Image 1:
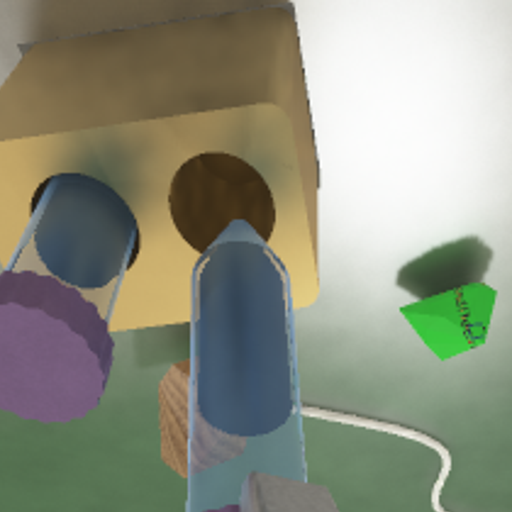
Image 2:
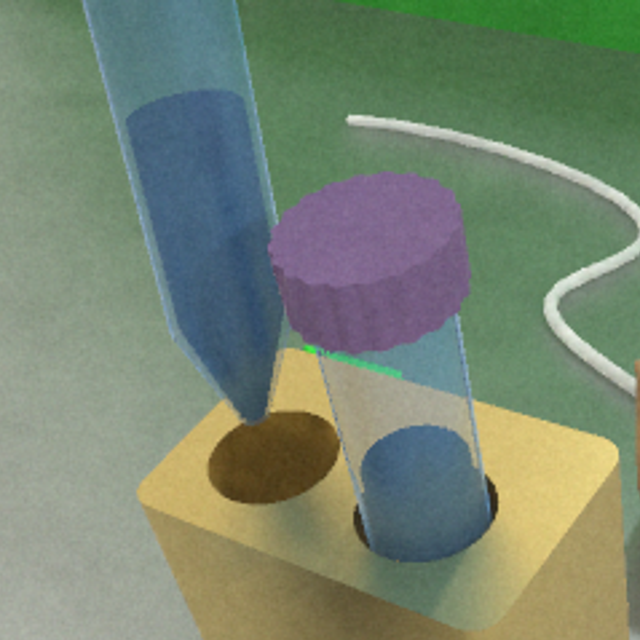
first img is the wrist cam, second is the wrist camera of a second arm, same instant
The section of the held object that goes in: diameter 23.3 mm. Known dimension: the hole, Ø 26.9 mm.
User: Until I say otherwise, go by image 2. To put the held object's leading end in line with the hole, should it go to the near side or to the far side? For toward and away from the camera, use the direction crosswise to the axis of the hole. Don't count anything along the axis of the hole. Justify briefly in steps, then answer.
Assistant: Image 2: tip at (254, 417), hole at (273, 456)
Image 1: tip at (240, 230), hole at (222, 210)
Let g be the gap along the axis, d the offset away from image 2's camera, and s the offset to the right in image 2
s ≈ -1.1 mm
In image 2 it looks 8.3 mm out along the axis: 0.77 g + 0.64 d = 8.3
In image 1 it looks 4.9 mm across the axis (right is positive): 0.96 d - 0.27 s = 4.9
Solving: g = 6.8 mm, d = 4.8 mm
Answer: near side
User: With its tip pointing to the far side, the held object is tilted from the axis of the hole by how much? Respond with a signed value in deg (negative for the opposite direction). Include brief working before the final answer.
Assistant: If it were straight, the held object would be seen about 52° from end-on
It's seen about 60° from end-on
Its tail end leans 60 - 52 = 8° to the far side, so its tip points to the near side
Answer: -8
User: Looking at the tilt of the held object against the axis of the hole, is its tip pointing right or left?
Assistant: left
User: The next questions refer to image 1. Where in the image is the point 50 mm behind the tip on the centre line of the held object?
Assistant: (244, 375)
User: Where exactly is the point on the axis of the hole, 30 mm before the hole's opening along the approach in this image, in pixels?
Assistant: (212, 272)
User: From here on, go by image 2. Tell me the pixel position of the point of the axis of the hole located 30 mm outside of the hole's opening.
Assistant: (232, 332)
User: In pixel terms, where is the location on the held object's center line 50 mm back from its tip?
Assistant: (196, 163)
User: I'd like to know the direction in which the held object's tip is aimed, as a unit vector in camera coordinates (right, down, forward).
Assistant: [0.14, 0.74, 0.66]
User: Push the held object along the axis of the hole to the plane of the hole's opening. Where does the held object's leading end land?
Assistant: (263, 442)
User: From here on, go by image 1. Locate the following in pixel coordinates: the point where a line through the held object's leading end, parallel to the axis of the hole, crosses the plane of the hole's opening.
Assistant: (241, 217)
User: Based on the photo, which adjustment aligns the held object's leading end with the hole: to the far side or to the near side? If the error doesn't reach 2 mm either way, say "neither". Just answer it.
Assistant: neither
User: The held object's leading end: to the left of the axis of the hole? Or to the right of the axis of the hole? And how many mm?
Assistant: right, 4.9 mm
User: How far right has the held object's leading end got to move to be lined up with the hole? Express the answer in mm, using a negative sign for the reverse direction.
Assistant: -4.9
